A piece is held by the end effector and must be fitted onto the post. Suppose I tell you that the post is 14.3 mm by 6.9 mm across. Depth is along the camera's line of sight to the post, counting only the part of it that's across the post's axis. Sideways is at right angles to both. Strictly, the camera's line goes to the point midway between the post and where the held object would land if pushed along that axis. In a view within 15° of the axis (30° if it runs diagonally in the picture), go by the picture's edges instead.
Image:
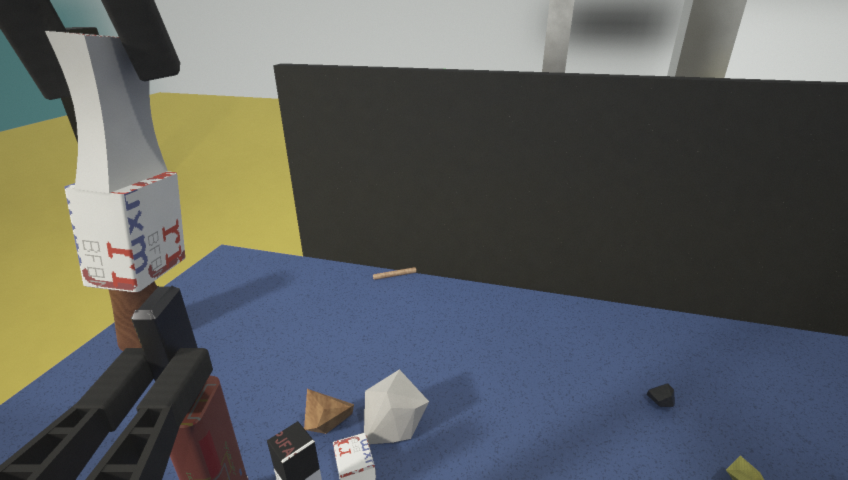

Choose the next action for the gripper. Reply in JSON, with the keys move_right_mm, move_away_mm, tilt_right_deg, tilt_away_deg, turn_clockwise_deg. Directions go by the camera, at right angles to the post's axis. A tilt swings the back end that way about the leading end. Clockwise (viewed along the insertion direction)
{"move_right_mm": 1.5, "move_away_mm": -0.3, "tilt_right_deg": -9, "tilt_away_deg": -2, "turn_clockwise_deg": -4}
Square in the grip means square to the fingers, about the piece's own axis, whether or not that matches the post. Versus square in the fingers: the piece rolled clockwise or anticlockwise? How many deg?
Clockwise, 23.3°
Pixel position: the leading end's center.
(138, 271)
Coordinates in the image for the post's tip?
(154, 297)
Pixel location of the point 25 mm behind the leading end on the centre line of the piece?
(125, 178)
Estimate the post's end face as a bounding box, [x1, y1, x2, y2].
[133, 285, 173, 311]
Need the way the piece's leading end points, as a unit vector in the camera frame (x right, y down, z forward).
[-0.10, 0.92, 0.37]
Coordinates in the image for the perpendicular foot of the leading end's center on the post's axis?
(145, 269)
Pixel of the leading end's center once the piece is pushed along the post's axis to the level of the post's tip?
(148, 299)
